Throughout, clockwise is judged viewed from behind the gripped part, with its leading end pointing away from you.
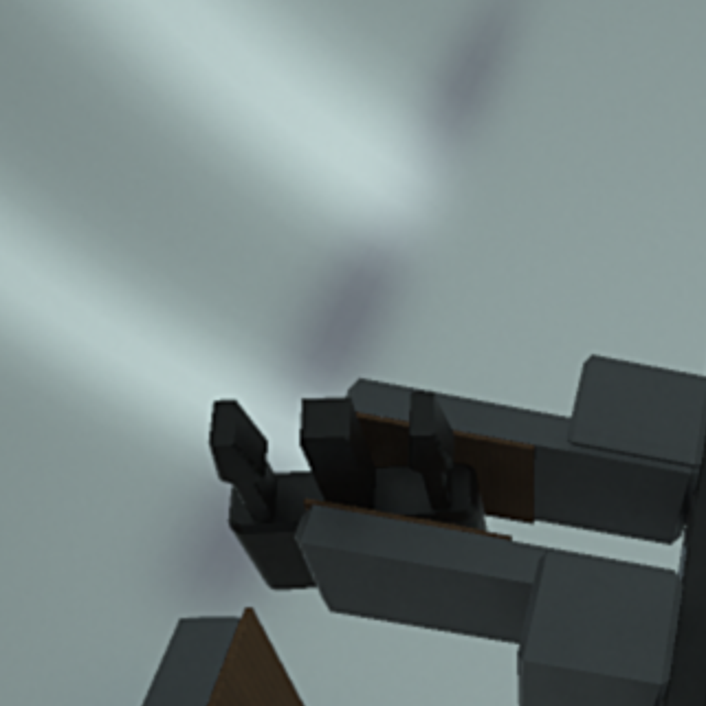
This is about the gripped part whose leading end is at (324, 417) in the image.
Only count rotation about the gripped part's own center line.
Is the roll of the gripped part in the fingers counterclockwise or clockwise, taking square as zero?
clockwise
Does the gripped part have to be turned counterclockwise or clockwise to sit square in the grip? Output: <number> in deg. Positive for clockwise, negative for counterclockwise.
-14
